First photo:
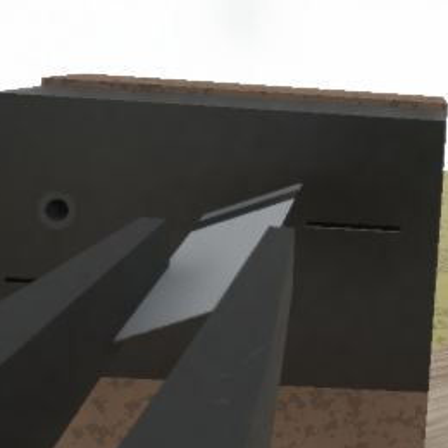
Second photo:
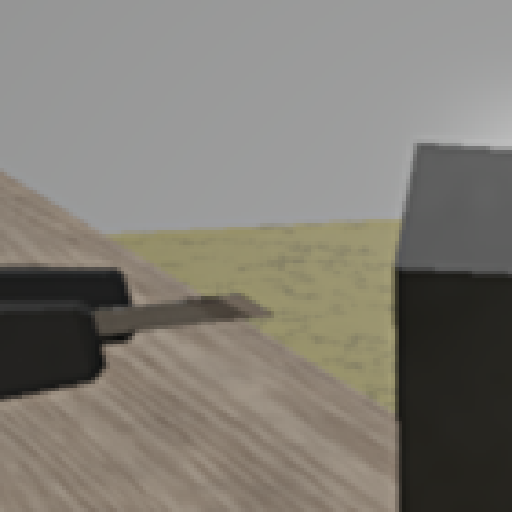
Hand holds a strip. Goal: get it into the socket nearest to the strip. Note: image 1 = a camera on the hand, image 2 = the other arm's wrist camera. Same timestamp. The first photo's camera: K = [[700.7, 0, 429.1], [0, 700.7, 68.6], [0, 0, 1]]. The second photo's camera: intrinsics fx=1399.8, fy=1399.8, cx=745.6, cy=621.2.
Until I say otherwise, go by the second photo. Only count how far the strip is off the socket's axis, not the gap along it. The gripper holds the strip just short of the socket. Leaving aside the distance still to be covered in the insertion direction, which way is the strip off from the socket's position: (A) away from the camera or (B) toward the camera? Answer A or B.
A

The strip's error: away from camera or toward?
Away from the camera.

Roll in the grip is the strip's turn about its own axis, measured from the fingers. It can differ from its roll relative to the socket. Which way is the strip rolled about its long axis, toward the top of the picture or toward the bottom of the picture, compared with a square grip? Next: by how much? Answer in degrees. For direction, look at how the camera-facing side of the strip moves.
23° up

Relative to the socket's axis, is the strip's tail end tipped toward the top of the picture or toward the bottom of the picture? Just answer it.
Down

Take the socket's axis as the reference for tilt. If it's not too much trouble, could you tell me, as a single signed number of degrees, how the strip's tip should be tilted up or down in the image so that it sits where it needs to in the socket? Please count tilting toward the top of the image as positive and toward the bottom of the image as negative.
-9°

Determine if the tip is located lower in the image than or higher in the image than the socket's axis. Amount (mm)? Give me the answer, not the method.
19.7 mm higher

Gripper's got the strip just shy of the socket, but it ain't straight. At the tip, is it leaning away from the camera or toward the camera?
Toward

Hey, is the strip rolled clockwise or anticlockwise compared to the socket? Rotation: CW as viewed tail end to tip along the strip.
Anticlockwise
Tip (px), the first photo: (252, 199)
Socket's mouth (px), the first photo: (353, 226)
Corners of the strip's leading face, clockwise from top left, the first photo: (206, 213), (299, 183), (299, 185), (207, 215)
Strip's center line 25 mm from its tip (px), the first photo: (224, 244)
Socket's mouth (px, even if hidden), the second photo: (402, 414)
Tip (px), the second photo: (258, 304)
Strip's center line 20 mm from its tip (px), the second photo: (154, 317)
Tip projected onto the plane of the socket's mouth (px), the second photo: (405, 311)
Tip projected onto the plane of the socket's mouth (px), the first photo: (273, 178)
